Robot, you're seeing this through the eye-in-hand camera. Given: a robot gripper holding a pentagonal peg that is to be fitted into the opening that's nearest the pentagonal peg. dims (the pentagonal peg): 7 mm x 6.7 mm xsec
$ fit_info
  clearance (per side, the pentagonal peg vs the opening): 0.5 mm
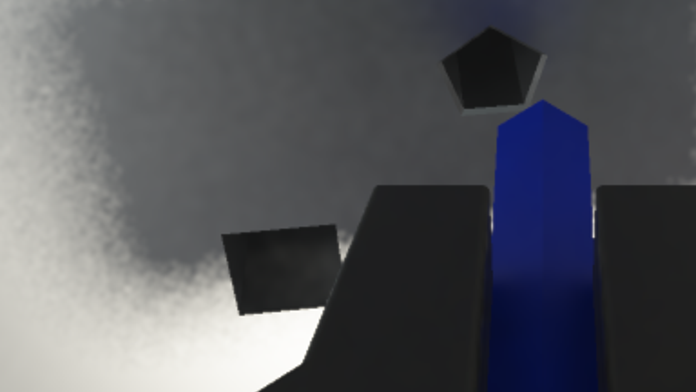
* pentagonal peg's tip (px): [542, 135]
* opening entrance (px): [492, 74]
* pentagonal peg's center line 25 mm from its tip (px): [542, 381]
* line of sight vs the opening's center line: 34°
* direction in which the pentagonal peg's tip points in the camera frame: [0.00, -0.56, 0.83]
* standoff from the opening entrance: 7 mm
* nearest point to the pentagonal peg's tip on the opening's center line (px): [500, 121]
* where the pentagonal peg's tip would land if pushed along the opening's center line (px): [532, 88]
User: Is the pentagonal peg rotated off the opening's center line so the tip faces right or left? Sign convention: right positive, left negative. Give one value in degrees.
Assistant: 7
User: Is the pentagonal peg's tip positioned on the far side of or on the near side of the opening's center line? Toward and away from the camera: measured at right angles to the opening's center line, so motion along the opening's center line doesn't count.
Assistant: far side
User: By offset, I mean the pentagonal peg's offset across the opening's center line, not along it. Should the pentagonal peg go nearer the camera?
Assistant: Yes
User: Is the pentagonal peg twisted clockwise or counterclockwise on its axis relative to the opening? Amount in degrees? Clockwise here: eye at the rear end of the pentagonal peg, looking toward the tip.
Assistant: clockwise, 1°
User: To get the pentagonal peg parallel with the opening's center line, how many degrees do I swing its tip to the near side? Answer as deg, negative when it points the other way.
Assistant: 1
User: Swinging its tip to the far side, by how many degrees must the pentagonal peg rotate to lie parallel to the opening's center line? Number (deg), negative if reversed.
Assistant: -1
